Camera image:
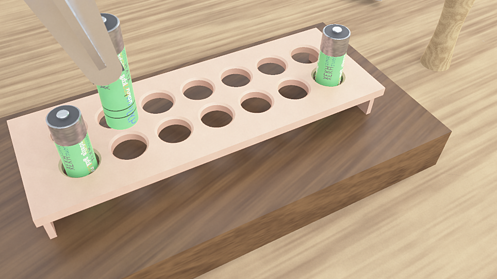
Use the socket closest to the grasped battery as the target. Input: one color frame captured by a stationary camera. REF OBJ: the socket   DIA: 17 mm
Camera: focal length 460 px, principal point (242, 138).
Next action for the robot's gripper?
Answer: It's lined up and straight, so push it straight in.
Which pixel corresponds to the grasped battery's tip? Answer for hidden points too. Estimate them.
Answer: (122, 119)
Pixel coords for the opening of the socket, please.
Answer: (128, 144)
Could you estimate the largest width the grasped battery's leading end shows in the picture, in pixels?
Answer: 33 px
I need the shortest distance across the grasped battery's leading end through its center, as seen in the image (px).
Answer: 21 px
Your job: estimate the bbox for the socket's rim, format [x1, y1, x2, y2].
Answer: [110, 132, 146, 158]
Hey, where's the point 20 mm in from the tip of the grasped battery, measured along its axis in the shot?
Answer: (114, 84)
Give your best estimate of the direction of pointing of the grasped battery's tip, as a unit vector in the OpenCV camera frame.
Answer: [-0.02, 0.69, 0.72]
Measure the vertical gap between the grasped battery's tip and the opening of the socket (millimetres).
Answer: 17 mm
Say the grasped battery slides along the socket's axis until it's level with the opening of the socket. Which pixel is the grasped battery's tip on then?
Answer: (128, 144)
